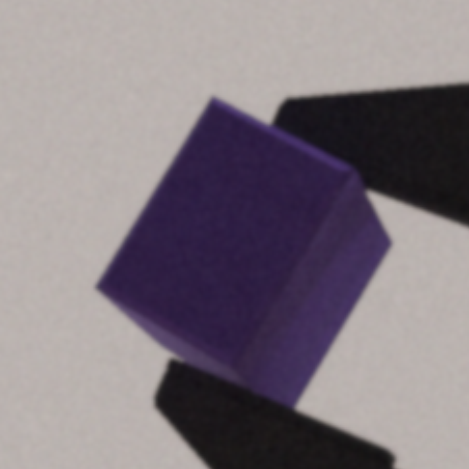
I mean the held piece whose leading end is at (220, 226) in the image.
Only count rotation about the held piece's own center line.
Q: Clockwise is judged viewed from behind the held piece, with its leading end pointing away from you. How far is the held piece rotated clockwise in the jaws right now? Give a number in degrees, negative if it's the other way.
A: -8
